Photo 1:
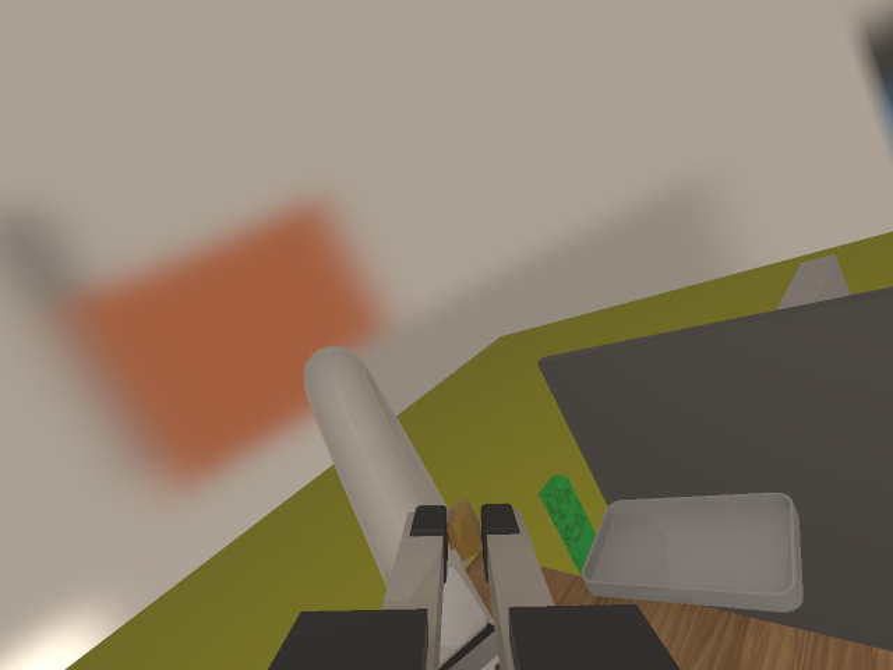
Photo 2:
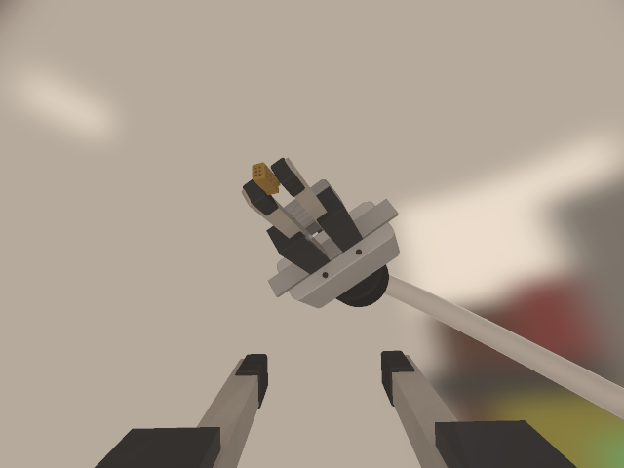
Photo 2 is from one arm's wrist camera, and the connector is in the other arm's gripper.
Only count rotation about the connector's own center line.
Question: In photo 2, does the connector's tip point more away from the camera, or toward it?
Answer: Toward

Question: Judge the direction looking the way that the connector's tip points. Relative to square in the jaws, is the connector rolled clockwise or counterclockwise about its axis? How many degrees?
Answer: 26° counterclockwise
